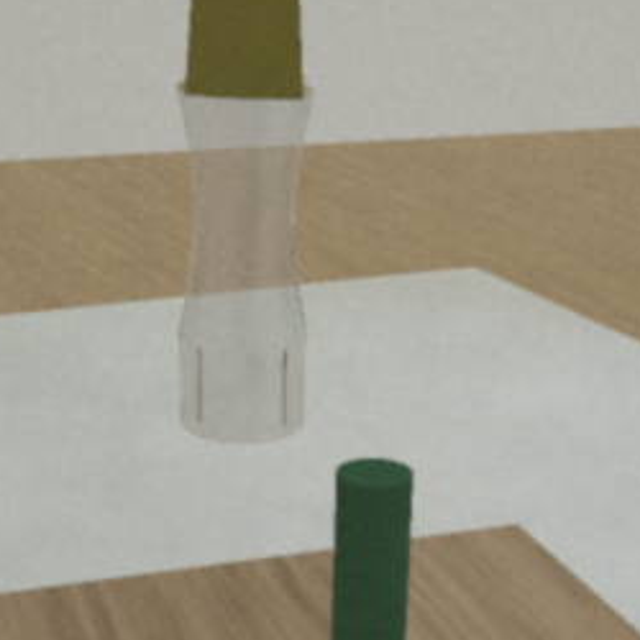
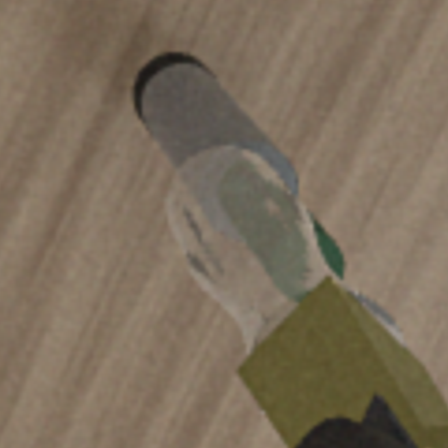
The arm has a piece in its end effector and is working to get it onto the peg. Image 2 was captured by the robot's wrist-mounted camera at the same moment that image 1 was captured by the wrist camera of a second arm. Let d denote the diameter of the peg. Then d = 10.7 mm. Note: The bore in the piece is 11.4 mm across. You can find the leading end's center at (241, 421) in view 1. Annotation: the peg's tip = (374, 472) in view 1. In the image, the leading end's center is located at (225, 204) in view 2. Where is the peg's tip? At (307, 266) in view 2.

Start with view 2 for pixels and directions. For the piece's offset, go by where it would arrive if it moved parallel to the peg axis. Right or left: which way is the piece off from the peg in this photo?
It's off to the left.
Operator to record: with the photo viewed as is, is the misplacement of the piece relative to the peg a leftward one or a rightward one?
Leftward
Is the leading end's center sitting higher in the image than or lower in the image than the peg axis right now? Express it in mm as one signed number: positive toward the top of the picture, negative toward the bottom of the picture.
12
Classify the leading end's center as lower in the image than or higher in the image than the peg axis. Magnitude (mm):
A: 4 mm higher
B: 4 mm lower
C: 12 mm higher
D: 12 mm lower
C
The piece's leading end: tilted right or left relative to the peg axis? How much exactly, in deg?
1 degree right
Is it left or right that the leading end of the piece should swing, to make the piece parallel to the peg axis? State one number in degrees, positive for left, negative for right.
1
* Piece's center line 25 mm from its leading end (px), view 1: (244, 239)
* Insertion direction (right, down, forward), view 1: [-0.05, 0.95, 0.32]
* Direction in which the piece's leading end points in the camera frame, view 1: [-0.05, 0.94, 0.34]
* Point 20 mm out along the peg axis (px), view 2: (357, 331)
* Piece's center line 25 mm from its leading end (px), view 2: (277, 286)
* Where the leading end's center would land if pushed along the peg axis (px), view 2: (211, 184)
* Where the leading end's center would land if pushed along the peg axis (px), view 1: (241, 474)
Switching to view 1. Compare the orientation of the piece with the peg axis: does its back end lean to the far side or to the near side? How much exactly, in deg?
1 degree to the near side
